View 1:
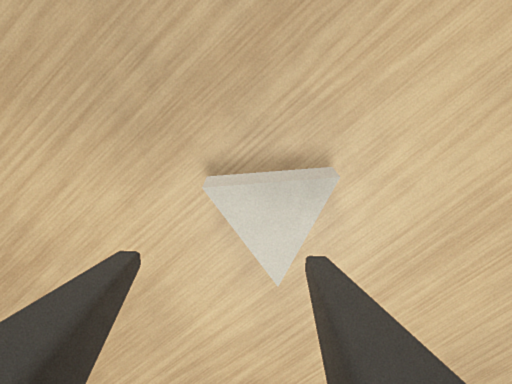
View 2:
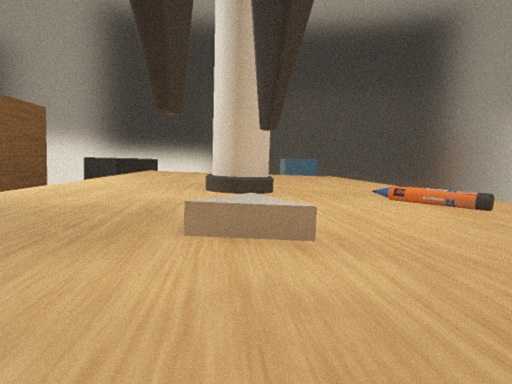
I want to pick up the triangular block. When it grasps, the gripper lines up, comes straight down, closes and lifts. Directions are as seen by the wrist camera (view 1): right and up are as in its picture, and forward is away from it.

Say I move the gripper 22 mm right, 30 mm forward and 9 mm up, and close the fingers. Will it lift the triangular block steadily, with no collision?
No

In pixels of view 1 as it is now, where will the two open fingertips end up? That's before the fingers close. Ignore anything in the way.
[208, 226] and [342, 230]

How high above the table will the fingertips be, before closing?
26 mm
